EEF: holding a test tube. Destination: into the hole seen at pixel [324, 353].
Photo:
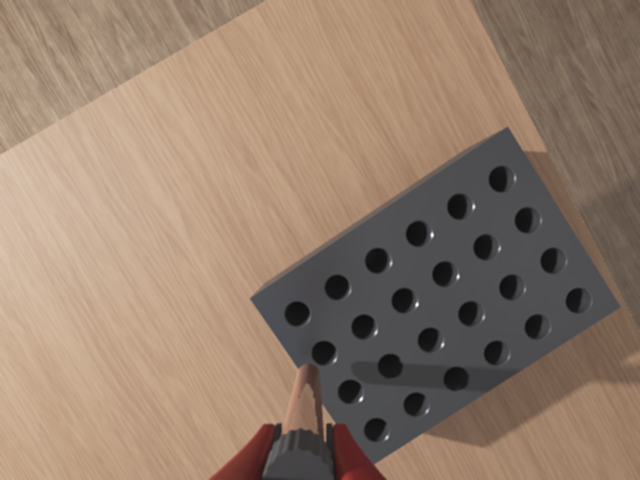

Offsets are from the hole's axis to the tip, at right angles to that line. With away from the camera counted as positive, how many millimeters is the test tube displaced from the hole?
6.0 mm
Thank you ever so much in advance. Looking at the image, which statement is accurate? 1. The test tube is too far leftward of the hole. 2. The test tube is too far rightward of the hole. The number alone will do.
1
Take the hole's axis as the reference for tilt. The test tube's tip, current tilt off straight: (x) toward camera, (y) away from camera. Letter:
y
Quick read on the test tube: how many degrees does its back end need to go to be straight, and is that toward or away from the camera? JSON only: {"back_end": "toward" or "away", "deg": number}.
{"back_end": "away", "deg": 15}
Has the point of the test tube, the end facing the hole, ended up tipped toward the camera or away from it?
Away from it
